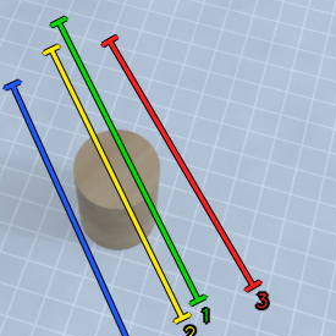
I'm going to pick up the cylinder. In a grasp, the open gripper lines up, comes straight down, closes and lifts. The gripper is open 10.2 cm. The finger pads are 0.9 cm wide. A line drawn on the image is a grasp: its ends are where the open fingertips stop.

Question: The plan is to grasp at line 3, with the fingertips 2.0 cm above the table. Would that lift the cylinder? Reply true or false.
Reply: false
